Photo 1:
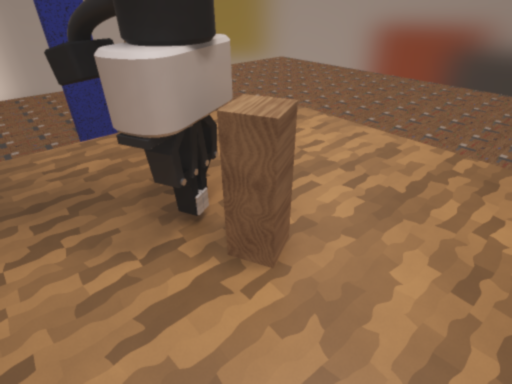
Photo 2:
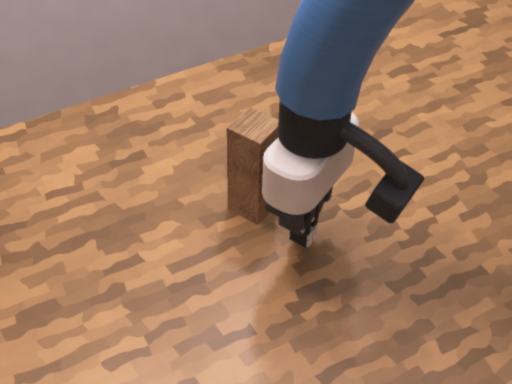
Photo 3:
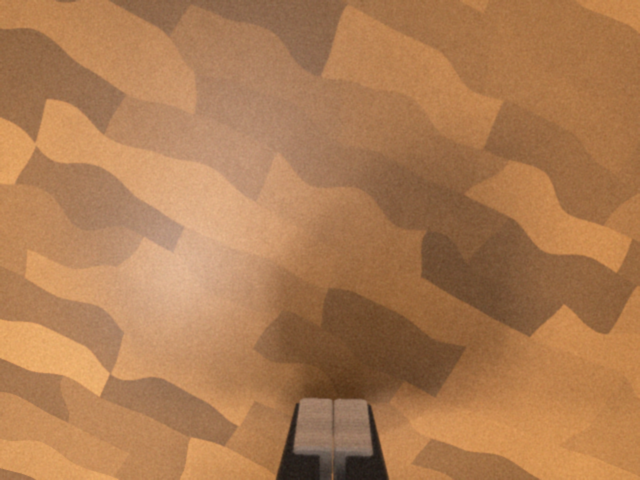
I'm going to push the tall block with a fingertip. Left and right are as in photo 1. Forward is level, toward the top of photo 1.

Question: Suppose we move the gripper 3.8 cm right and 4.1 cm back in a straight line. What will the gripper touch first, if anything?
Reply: The tall block
